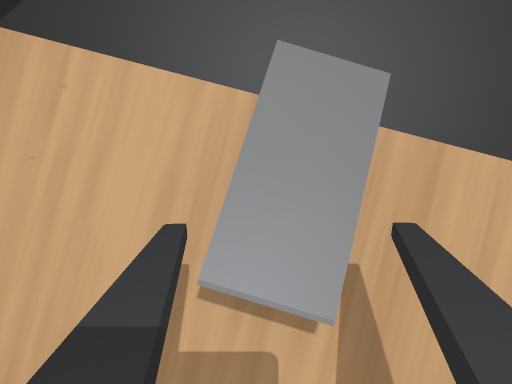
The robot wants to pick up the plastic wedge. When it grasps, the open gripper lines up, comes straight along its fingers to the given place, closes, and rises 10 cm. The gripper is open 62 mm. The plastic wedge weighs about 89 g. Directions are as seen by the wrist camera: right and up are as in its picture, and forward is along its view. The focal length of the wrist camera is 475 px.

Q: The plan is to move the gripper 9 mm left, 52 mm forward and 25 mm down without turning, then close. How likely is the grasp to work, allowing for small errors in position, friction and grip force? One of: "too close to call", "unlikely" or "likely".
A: unlikely

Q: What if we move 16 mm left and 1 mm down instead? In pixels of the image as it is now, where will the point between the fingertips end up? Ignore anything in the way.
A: [235, 232]

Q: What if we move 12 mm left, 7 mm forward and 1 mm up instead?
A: [249, 224]

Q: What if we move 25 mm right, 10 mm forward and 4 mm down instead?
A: [363, 239]

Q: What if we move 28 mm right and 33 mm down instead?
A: [381, 337]

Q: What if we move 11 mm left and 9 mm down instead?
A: [254, 257]

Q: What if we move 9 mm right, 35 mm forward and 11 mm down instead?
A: [306, 251]

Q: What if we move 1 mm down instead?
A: [289, 230]

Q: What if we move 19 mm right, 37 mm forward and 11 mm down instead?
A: [332, 250]
